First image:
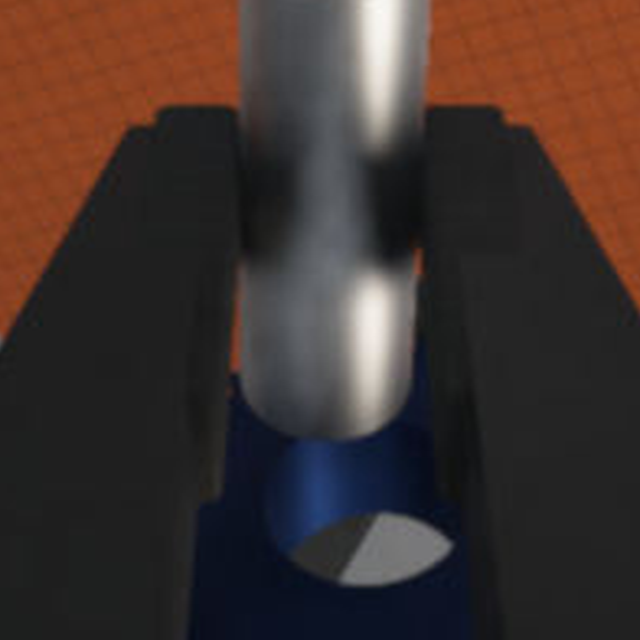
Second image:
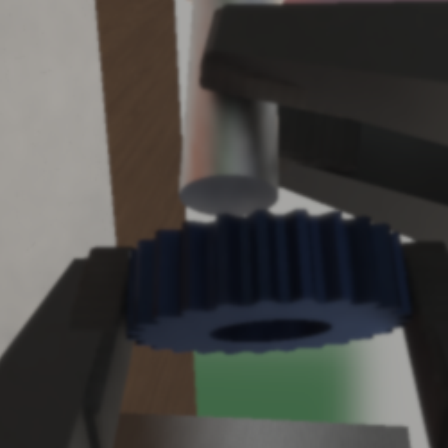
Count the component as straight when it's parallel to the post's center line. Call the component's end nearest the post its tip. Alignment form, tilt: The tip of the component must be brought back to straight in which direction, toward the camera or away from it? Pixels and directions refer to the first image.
The tip must be brought back 2.8° toward the camera.

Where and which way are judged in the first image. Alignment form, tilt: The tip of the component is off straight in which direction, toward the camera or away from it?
The tip is off straight by 2.8° away from the camera.

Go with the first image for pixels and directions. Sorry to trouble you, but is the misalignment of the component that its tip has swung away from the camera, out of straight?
Yes

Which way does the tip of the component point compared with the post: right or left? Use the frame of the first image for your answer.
Left

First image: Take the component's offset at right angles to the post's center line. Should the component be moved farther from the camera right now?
Yes

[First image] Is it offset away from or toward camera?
Toward

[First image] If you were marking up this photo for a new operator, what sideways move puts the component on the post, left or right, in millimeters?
Left, 3.6 mm
